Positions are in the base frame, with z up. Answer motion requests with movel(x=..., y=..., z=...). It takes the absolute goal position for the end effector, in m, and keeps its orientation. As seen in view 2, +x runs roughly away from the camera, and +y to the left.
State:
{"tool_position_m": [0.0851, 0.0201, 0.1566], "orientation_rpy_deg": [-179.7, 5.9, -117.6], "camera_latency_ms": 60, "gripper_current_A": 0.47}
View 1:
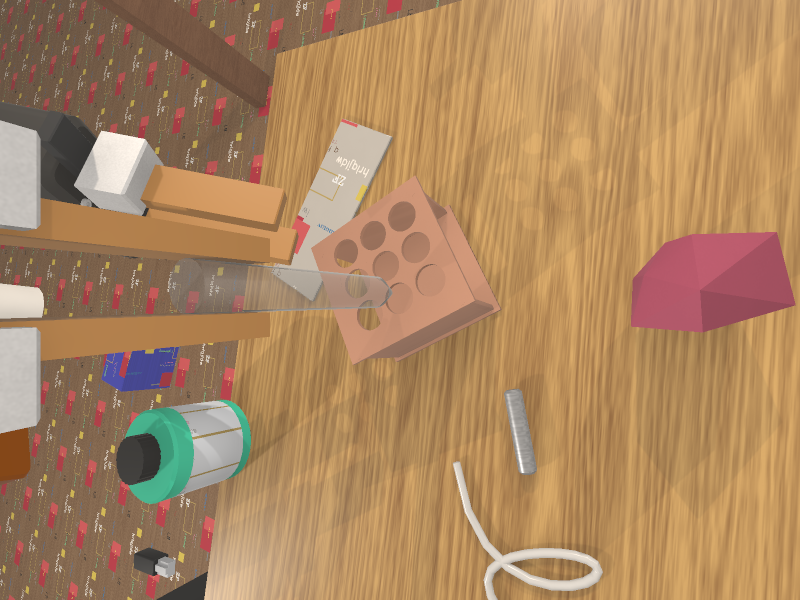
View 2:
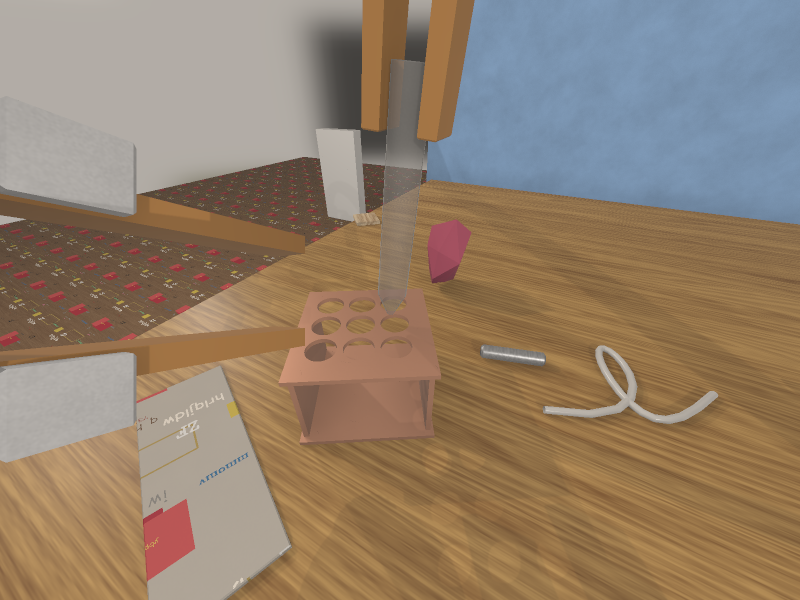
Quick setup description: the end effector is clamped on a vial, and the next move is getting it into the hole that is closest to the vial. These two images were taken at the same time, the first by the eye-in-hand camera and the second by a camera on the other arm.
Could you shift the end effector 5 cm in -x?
movel(x=0.0351, y=0.0201, z=0.1566)
